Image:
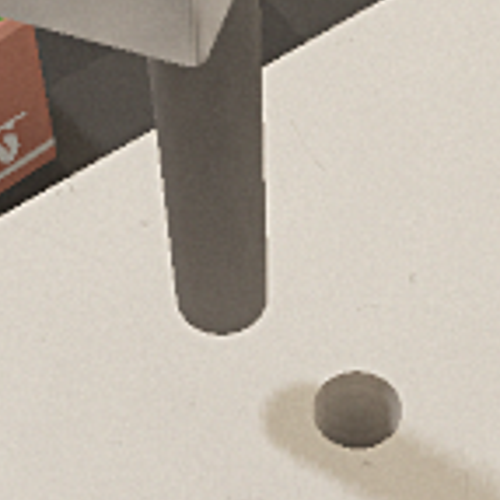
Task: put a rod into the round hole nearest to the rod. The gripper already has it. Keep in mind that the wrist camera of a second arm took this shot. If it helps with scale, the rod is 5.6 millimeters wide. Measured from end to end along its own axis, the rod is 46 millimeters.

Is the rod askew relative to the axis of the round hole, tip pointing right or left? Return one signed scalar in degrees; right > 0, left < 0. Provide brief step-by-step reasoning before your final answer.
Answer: Tip at [222, 302]
20 mm back along its center line: [205, 75]
If it were straight, that would be at [210, 66]
The difference has a component of 4.3 px left
At about 19.92 px/mm, that's 4.3 / 19.92 = 0.2 mm
Its back end leans asin(0.2 / 20) = 1° that way, so its tip points right
So: 1
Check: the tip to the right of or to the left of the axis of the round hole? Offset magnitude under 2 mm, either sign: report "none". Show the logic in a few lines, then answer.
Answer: Tip at [222, 302], round hole at [357, 409]
Gap along the axis ≈ 8.4 mm
Pushed straight in, it lands at [226, 378]
Its miss has a component of 131.0 px left
Scale that way ≈ 15.34 px/mm
Offset = 131.0 / 15.34 = 8.5 mm
So: left
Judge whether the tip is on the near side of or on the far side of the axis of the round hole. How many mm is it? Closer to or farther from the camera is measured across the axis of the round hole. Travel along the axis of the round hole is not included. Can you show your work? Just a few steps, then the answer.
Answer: Tip at [222, 302], round hole at [357, 409]
Gap along the axis ≈ 8.4 mm
Pushed straight in, it lands at [226, 378]
Its miss has a component of 30.6 px to the far side
Scale that way ≈ 13.22 px/mm
Offset = 30.6 / 13.22 = 2.3 mm
So: 2.3 mm to the far side
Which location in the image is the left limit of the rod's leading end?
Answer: [189, 302]
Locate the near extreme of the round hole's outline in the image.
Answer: [357, 449]
